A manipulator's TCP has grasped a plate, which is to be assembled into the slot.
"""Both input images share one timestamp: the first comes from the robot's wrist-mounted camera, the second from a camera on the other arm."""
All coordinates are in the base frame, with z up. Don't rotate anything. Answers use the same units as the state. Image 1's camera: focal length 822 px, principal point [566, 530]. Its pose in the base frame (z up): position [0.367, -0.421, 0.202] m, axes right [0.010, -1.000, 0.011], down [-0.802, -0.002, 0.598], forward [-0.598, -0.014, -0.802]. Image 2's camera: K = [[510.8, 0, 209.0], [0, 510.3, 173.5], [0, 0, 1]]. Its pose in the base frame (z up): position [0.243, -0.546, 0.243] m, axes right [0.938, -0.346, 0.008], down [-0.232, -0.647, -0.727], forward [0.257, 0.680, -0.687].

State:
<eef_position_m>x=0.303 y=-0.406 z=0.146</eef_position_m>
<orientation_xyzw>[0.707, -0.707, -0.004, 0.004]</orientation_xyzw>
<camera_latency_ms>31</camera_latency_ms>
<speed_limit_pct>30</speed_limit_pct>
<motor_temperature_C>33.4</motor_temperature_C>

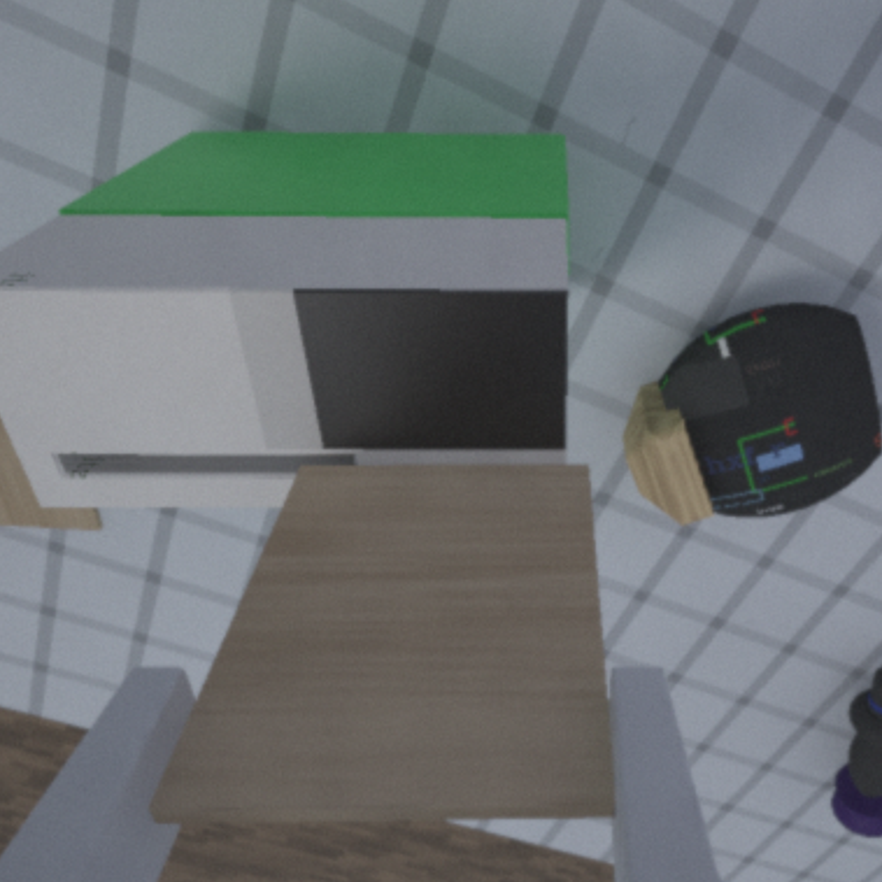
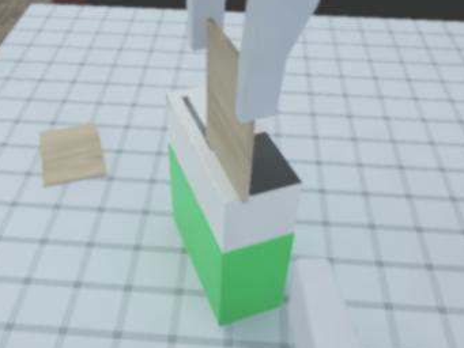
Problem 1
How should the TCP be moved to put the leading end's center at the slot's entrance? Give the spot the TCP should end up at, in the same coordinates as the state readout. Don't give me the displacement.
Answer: x=0.303 y=-0.372 z=0.146
